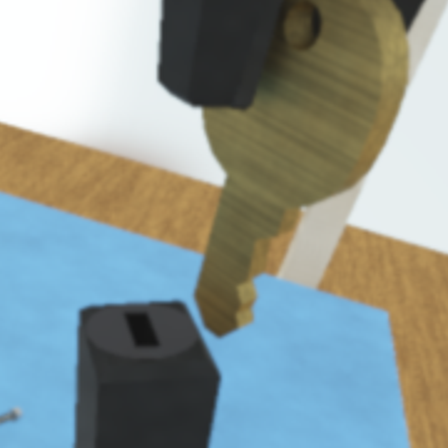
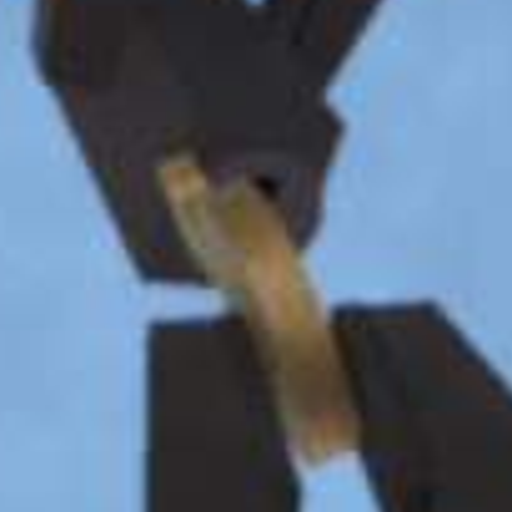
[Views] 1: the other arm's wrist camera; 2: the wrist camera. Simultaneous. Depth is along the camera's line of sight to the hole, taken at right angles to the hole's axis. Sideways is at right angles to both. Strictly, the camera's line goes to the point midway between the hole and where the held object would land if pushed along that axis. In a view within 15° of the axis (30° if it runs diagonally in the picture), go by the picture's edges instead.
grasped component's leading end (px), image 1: (219, 329)
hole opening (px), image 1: (141, 329)
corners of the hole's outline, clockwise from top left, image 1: (123, 313), (146, 311), (161, 346), (135, 348)
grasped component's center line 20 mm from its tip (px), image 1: (267, 178)
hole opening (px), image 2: (250, 219)
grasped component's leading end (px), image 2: (177, 181)
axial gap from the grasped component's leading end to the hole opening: 2 mm
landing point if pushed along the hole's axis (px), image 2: (172, 172)
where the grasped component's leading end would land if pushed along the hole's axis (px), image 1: (217, 341)
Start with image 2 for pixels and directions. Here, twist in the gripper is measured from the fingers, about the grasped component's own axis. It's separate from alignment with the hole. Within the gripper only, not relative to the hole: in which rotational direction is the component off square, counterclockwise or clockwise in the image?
Counterclockwise
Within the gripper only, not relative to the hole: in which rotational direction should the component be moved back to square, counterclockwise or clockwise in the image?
Clockwise
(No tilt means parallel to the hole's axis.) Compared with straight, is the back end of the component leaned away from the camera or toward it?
Toward the camera
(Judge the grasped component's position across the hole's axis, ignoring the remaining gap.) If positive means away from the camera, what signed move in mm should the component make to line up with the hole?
+9 mm
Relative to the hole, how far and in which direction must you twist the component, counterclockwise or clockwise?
Twist it 32° clockwise.
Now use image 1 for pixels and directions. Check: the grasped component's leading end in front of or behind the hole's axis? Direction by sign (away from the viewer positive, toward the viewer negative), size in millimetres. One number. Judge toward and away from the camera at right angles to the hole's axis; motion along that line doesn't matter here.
-1
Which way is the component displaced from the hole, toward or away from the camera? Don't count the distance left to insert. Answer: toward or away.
toward
